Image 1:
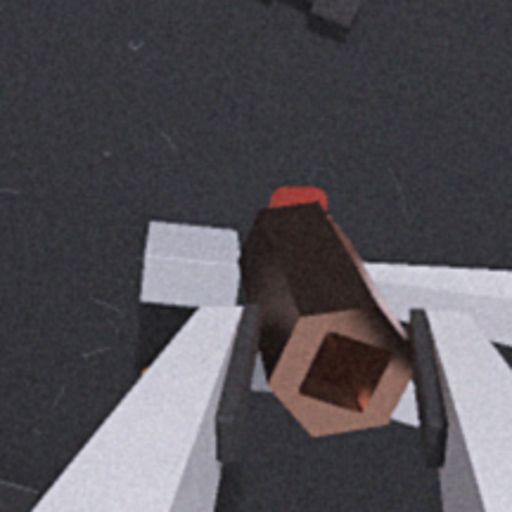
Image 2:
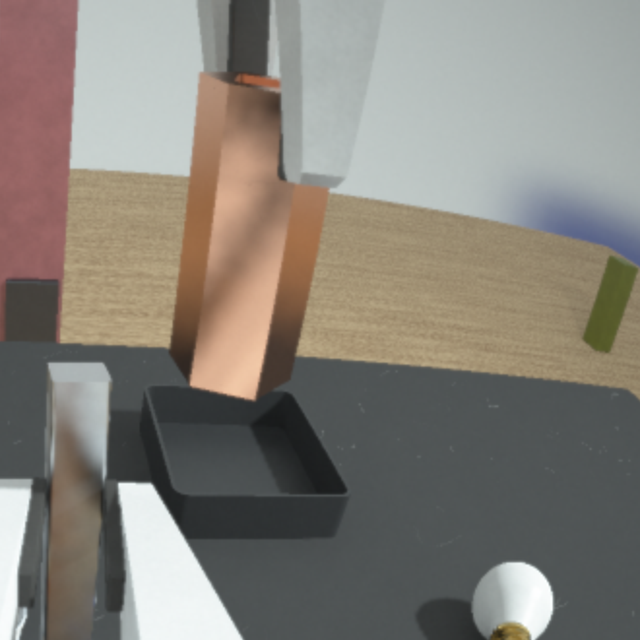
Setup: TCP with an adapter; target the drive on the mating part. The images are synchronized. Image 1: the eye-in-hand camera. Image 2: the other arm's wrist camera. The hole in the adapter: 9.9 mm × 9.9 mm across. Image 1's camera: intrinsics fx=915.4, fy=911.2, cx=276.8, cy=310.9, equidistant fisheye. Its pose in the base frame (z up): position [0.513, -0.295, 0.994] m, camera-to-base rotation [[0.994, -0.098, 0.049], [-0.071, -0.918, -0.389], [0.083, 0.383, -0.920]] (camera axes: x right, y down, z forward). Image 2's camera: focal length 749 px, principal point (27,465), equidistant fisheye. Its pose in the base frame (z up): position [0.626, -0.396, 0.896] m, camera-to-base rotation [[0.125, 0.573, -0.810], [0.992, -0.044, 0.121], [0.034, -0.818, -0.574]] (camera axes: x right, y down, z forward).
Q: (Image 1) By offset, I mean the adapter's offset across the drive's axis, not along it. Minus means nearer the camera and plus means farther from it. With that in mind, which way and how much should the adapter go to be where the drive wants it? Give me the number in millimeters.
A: +25 mm
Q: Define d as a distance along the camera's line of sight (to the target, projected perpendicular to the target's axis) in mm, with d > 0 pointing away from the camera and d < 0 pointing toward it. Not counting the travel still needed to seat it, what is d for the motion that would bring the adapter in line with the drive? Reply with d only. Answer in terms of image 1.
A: 25
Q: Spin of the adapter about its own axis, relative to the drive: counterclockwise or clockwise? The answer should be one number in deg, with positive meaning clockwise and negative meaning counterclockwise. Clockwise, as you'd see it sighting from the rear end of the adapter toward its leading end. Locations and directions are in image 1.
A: 24
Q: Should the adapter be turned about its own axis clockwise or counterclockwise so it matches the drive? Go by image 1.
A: Counterclockwise
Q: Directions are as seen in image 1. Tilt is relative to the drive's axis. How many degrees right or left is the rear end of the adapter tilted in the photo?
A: 11° right.
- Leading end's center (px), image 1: (294,251)
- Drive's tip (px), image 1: (276,369)
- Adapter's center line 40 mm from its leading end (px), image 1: (336,351)
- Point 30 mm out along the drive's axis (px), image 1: (263,453)
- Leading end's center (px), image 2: (229,367)
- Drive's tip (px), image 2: (78,371)
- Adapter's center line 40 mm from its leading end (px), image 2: (266,127)
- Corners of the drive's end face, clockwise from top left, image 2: (47,362), (103,362), (112,381), (52,381)
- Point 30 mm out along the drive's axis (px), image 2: (85,187)
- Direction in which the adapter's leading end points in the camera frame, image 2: [-0.02, 0.79, 0.61]
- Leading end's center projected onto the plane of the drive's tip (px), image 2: (227,379)
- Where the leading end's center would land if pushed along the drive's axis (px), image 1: (294,247)
